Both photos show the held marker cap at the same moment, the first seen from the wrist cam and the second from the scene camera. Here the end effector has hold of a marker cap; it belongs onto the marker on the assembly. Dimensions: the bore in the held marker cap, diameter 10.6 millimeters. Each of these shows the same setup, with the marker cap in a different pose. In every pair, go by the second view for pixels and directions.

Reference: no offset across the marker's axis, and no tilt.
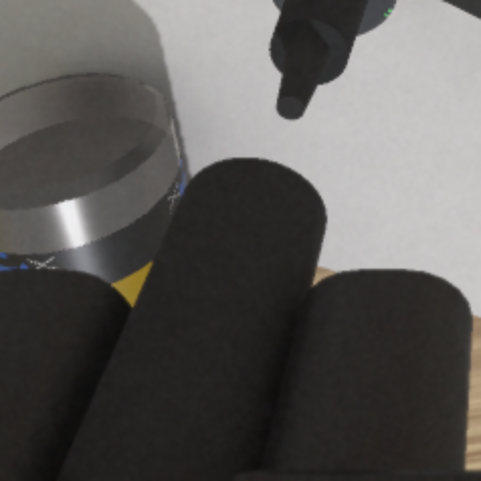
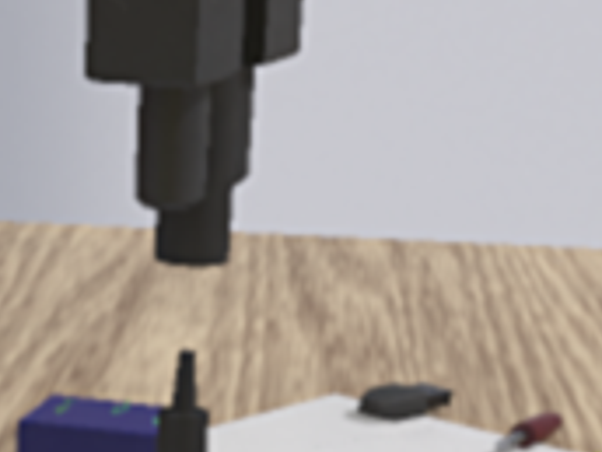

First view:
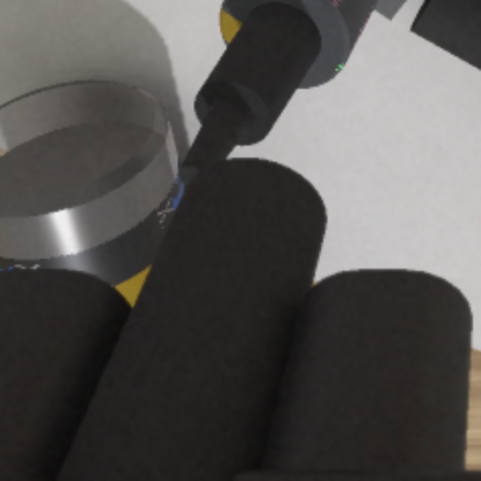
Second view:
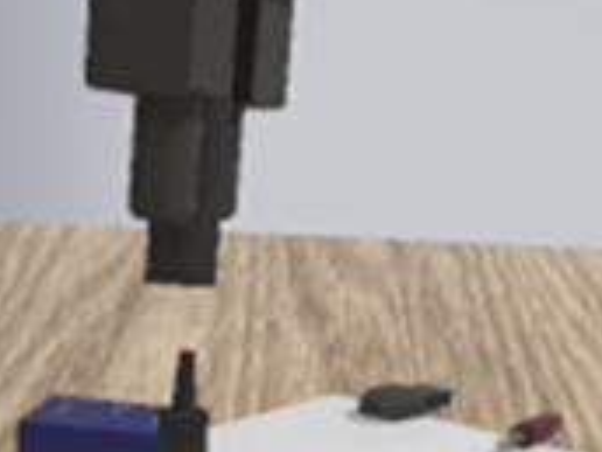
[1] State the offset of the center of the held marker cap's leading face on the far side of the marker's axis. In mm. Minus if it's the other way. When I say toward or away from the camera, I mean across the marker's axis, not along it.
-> 12

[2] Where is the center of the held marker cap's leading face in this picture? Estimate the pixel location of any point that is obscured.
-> [180, 284]

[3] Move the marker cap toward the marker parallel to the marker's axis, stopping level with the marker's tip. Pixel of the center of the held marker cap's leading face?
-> [177, 335]

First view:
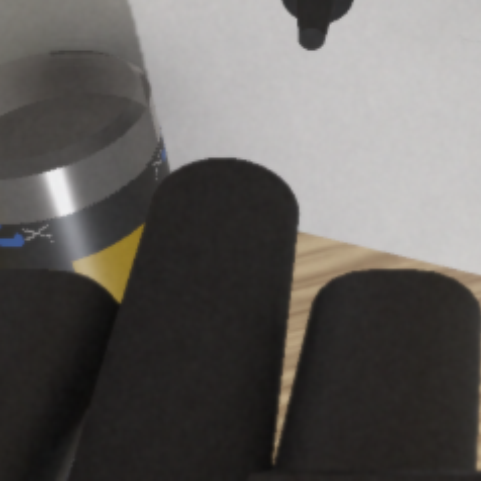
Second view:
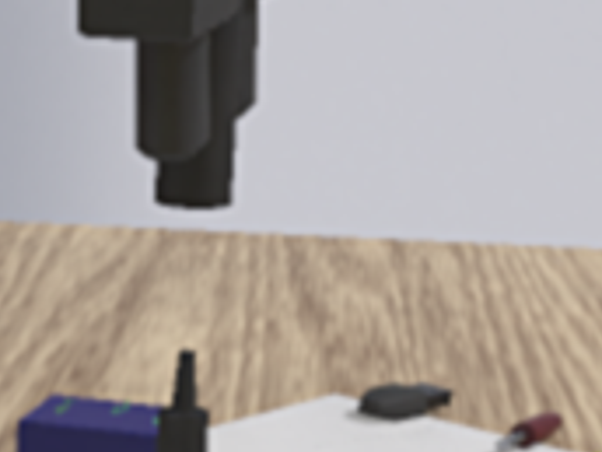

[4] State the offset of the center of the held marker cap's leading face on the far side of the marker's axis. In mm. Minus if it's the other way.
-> -6

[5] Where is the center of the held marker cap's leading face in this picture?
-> [192, 203]

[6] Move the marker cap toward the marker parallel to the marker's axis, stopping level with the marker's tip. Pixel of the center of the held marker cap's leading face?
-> [185, 359]
